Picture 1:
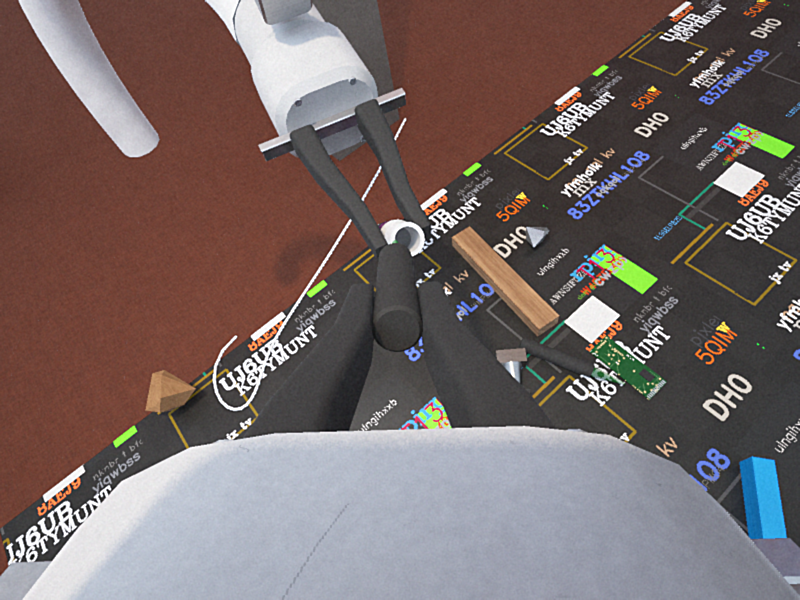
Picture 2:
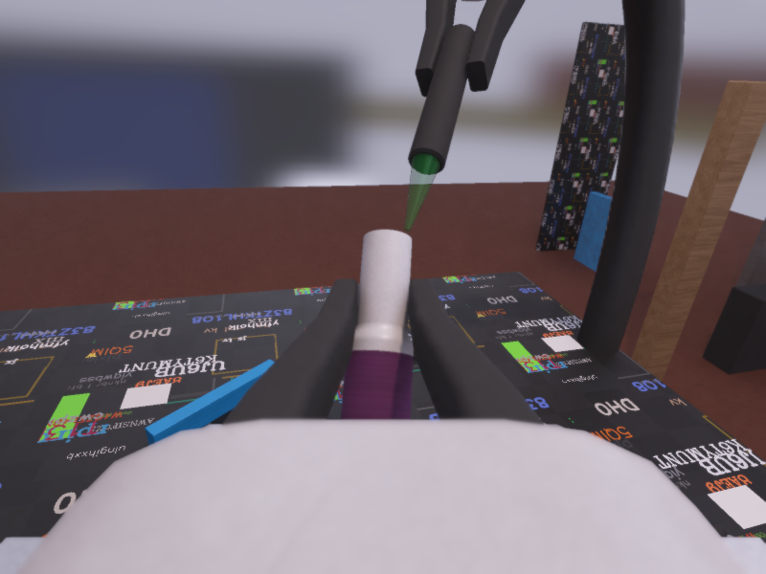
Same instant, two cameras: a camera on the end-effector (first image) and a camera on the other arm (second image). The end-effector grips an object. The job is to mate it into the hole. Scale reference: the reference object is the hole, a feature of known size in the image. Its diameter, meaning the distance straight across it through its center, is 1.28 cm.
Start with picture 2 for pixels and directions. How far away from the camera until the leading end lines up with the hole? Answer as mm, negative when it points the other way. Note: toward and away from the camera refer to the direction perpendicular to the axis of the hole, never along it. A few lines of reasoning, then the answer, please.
Leading end at x=407, y=230, hole at x=387, y=239
Gap along the axis ≈ 3.1 mm
Pushed straight in, it lands at x=406, y=238
Its miss has a component of 1.8 px towards the camera
Scale that way ≈ 1.15 px/mm
Offset = 1.8 / 1.15 = 1.6 mm
So: 1.6
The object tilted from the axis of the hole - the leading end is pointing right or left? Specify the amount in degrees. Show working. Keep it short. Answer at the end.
Leading end at x=407, y=230
50 mm back along its center line: x=437, y=123
If it were straight, that would be at x=413, y=105
The difference has a component of 25.3 px right
At about 2.66 px/mm, that's 25.3 / 2.66 = 9.5 mm
Its tail end leans asin(9.5 / 50) = 11° that way, so its leading end points left
So: 11 deg left
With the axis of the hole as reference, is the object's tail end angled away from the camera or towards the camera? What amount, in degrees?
9 deg away
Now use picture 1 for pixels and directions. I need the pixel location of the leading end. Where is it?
x=395, y=241
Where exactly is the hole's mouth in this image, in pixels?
x=407, y=239
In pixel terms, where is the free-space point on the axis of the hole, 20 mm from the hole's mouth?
x=414, y=240
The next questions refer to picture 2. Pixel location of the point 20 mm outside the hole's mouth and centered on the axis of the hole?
x=391, y=186
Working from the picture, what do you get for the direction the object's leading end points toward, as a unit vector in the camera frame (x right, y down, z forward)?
[-0.25, 0.87, -0.41]
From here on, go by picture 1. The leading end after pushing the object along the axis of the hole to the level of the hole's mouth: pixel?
x=394, y=241
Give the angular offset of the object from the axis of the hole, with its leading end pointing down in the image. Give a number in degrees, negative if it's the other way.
-12
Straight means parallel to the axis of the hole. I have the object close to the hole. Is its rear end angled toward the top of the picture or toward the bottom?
Bottom
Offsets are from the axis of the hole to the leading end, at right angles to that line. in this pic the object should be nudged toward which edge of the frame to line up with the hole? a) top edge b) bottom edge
a
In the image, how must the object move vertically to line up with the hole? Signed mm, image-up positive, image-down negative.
+1.0 mm
